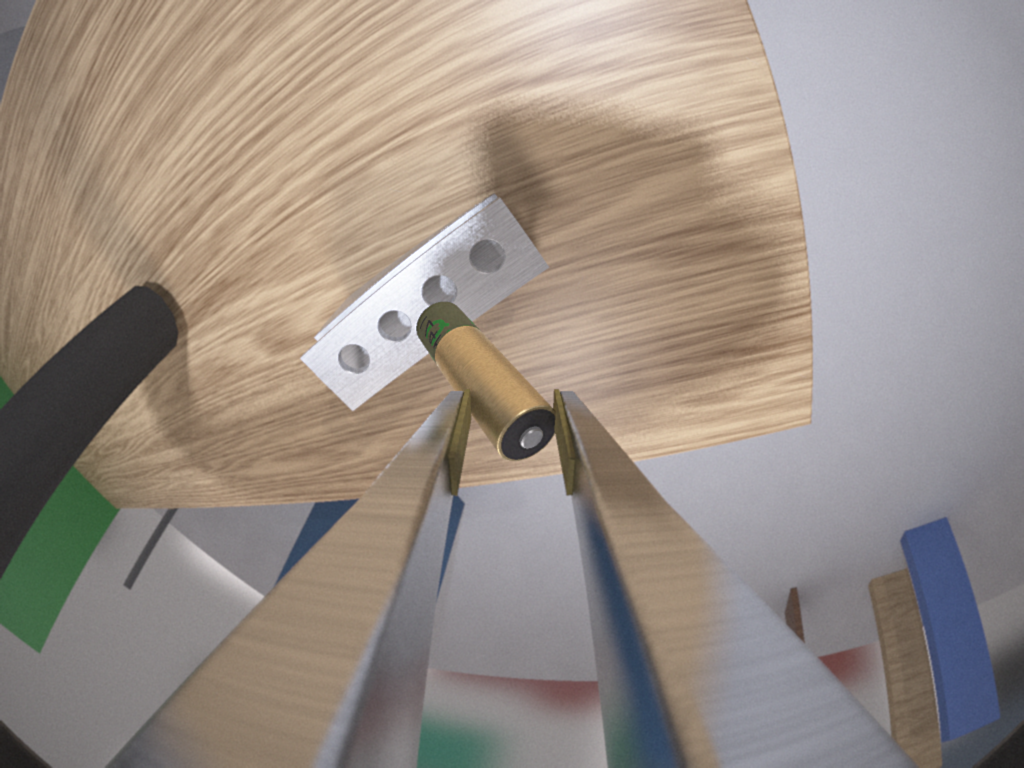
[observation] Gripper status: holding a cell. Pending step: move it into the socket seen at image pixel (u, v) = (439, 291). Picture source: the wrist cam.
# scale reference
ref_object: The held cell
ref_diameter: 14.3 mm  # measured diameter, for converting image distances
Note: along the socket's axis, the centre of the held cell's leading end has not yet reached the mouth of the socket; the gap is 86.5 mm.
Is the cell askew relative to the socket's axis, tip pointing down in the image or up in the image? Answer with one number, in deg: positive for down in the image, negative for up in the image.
-8
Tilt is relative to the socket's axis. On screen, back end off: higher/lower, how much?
Lower, 8°
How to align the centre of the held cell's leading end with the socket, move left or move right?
left
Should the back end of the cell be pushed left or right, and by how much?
Left, 22°
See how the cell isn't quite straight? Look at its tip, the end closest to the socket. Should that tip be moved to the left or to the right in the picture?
Right
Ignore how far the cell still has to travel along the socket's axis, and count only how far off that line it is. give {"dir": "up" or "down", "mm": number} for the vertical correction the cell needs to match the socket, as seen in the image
{"dir": "down", "mm": 16.6}
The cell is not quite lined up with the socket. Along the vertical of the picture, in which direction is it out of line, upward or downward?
Upward
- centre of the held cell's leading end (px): (439, 324)
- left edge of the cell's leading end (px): (415, 330)
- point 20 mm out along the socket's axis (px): (438, 305)
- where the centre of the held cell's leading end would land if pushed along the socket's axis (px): (444, 257)
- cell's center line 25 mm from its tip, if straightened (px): (437, 363)
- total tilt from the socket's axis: 23 degrees
